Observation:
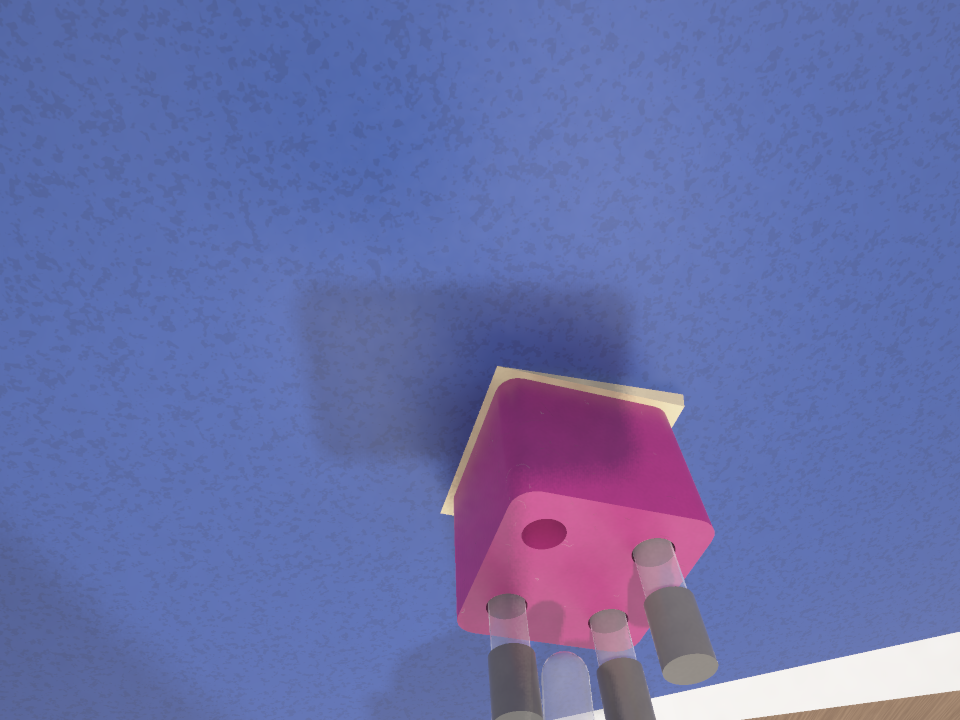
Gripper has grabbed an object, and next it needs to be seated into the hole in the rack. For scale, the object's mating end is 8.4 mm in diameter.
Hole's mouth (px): [544, 534]
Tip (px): [563, 657]
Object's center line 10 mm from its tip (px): [567, 707]
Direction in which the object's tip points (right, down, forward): [0.04, -0.48, 0.88]
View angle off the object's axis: 51.4 degrees
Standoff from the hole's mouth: 24.2 mm
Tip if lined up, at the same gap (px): [561, 640]
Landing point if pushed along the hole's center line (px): [546, 550]
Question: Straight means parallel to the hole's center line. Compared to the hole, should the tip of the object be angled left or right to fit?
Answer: Left.
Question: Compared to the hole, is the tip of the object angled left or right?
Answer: Right.
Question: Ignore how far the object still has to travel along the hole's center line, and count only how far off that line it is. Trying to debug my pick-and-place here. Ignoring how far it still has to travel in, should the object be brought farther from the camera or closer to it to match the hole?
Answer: Closer
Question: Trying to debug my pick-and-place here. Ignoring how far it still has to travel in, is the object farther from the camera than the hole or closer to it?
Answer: Farther
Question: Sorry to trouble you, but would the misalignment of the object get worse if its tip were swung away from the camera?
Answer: Yes
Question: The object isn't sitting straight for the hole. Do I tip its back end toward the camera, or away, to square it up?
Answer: Away
